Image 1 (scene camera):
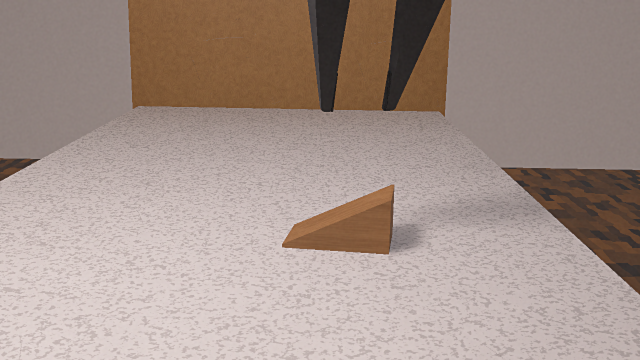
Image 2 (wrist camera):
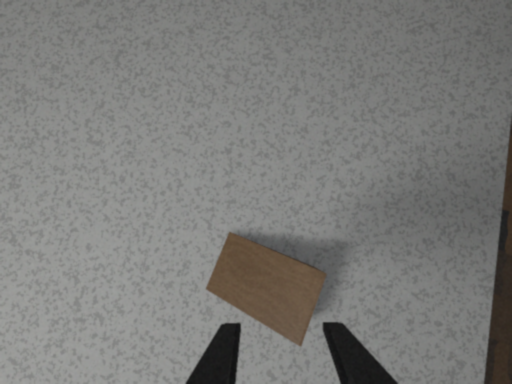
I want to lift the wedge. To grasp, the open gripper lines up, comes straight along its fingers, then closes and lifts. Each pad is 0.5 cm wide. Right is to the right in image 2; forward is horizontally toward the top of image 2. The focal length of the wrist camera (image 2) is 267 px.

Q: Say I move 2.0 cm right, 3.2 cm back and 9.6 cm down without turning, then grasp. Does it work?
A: No.
